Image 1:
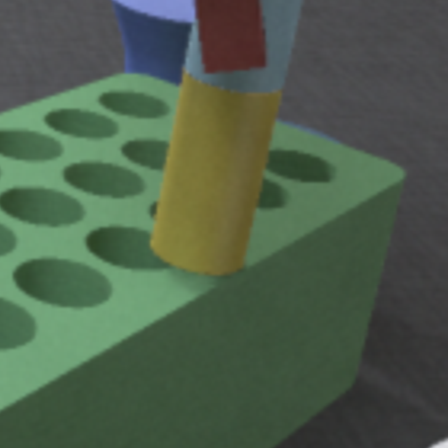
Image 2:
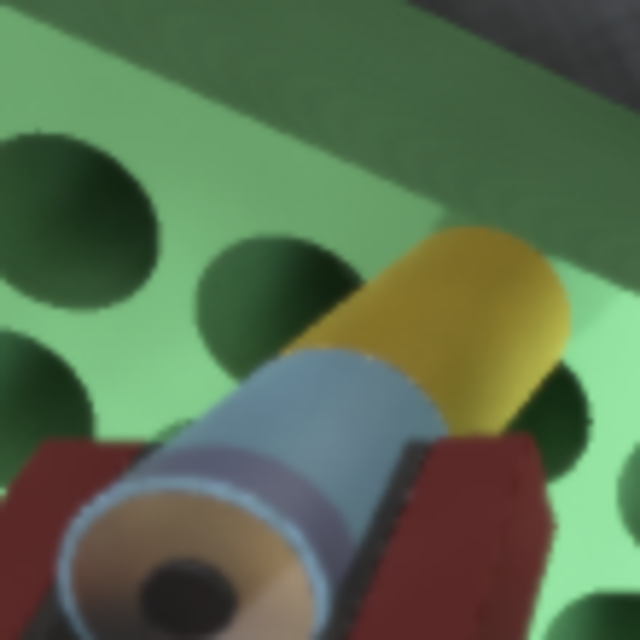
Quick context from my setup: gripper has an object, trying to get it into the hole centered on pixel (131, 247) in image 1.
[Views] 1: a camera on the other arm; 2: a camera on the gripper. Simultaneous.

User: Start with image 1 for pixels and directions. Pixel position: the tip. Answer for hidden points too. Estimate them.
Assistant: (196, 253)

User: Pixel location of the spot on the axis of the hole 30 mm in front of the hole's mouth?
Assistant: (155, 110)

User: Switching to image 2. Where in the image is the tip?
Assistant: (482, 309)

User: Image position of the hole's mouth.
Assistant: (502, 413)

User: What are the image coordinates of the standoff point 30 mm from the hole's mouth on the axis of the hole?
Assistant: (405, 536)

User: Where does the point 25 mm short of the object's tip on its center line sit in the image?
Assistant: (396, 394)

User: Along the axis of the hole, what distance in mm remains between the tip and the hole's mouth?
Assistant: 2 mm

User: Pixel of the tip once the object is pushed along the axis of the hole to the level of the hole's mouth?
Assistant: (487, 303)

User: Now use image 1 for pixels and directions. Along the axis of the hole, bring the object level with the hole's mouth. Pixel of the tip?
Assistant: (195, 261)

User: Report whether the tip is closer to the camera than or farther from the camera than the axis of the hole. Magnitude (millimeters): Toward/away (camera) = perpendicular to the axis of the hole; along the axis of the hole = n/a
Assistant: 0 mm

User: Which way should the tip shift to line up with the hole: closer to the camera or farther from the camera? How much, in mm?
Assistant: 0 mm

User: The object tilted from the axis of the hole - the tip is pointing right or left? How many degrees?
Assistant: 1° left

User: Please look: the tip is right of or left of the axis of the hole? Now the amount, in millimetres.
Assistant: 13 mm right

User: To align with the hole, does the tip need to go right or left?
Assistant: Left
